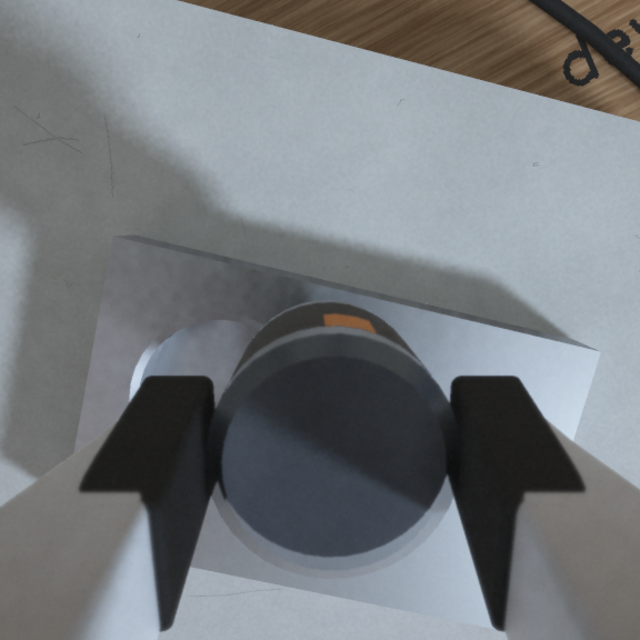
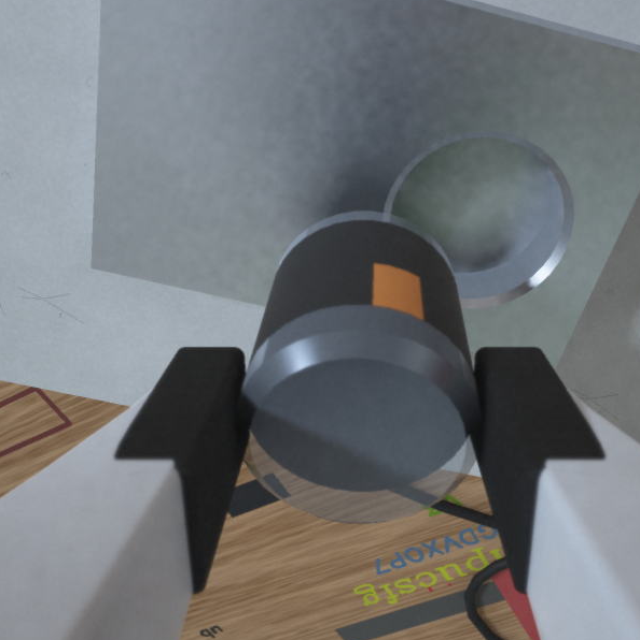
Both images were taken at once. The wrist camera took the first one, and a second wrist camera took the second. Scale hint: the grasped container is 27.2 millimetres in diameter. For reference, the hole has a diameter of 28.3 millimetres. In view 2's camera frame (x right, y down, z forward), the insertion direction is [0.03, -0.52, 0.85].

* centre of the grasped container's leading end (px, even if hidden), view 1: (326, 387)
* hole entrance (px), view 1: (220, 403)
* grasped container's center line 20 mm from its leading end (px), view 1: (330, 423)
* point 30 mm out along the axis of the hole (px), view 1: (191, 461)
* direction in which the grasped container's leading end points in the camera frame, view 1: [-0.03, -0.18, 0.98]
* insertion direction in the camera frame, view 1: [-0.03, -0.18, 0.98]
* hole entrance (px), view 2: (477, 226)
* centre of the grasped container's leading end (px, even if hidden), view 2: (365, 289)
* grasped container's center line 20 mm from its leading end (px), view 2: (361, 364)
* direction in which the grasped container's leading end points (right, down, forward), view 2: [0.03, -0.52, 0.85]
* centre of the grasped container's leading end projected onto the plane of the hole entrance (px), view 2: (366, 255)
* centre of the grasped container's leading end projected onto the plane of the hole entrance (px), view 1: (325, 370)
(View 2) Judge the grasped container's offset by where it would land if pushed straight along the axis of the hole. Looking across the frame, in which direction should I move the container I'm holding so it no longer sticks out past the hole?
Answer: To the right.
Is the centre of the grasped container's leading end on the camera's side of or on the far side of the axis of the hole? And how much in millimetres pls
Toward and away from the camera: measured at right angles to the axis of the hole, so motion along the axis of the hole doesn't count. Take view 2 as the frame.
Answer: 2.8 mm to the far side
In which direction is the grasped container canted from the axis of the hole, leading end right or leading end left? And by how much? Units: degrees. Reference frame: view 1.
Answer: 0 degrees
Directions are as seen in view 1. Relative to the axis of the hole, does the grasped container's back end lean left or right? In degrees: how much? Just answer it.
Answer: 0 degrees
